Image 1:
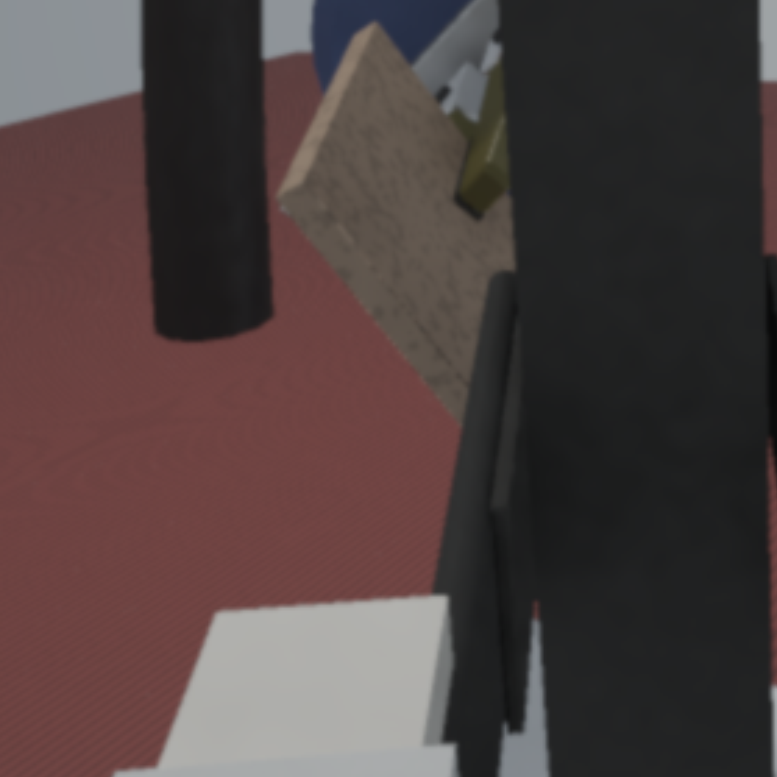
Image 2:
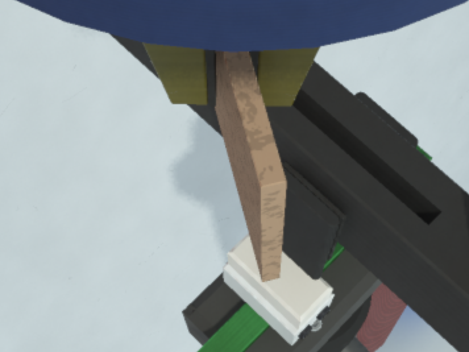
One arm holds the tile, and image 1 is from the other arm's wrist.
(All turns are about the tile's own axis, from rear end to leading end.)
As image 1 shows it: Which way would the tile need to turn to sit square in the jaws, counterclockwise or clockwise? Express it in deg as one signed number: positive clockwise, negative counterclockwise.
-14.4
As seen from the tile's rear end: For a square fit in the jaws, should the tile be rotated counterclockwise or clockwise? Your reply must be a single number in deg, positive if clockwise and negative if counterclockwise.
14.4
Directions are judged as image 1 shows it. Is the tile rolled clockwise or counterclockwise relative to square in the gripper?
clockwise
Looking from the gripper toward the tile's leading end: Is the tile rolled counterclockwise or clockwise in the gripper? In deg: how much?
counterclockwise, 14.4°
